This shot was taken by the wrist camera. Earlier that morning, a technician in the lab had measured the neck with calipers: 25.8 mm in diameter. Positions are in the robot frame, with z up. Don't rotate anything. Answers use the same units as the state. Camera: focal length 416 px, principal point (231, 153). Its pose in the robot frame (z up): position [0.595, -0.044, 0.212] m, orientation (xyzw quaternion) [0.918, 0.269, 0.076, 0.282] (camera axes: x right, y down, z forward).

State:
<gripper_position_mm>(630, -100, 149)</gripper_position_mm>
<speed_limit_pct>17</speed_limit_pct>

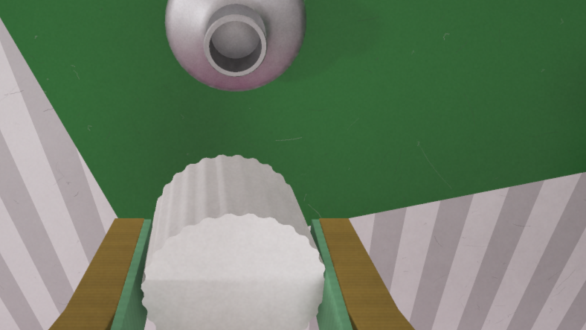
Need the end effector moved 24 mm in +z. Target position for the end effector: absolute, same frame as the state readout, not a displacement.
(630, -100, 173)
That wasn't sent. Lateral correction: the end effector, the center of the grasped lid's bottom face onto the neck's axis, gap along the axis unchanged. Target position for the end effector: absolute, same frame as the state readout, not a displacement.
(627, -93, 149)
